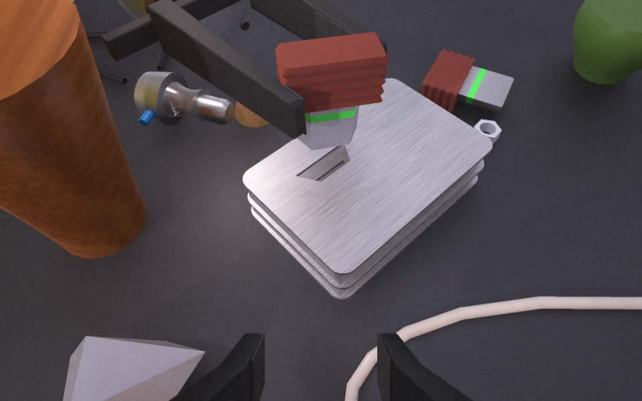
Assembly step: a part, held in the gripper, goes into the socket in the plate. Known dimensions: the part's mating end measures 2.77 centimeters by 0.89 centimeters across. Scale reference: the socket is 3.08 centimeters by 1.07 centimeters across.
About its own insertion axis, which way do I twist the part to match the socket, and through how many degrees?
Counterclockwise, through 30 degrees.

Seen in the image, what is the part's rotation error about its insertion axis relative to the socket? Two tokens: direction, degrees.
clockwise 30

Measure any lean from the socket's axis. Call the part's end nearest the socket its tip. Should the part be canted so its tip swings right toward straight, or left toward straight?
Right

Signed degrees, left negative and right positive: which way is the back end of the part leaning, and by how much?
+2°

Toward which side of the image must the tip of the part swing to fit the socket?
Right
